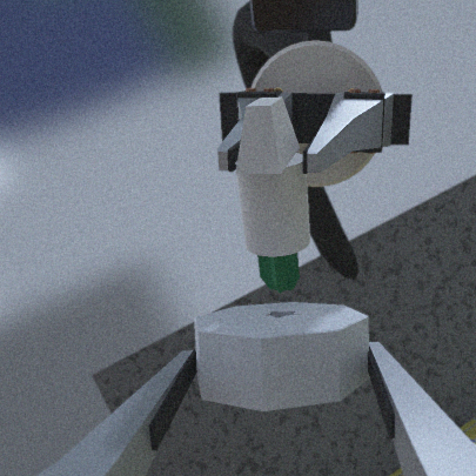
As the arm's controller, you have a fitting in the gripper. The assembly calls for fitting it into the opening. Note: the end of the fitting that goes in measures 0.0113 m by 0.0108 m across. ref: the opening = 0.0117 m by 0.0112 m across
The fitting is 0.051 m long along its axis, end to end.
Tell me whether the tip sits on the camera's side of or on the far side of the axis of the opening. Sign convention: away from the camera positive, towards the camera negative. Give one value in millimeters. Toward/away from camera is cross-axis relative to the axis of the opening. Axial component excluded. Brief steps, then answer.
Tip at (282, 287), opening at (281, 313)
Gap along the axis ≈ 6.1 mm
Pushed straight in, it lands at (282, 308)
Its miss has a component of 4.6 px away from the camera
Scale that way ≈ 0.64 px/mm
Offset = 4.6 / 0.64 = 7.2 mm
Answer: 7.2
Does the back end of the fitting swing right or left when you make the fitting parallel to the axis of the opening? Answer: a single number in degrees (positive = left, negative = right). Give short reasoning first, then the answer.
Tip at (282, 287)
50 mm back along its center line: (265, 106)
If it were straight, that would be at (276, 108)
The difference has a component of 10.0 px left
At about 3.86 px/mm, that's 10.0 / 3.86 = 2.6 mm
Its back end leans asin(2.6 / 50) = 3° that way, so its tip points right
Answer: -3
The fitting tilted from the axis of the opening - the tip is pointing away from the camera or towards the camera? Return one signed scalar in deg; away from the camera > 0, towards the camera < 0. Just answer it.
21
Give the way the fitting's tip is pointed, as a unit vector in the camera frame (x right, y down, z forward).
[0.05, 0.90, 0.44]
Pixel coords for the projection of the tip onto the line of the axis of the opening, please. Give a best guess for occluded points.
(280, 291)
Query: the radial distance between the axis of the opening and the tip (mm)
7.3 mm
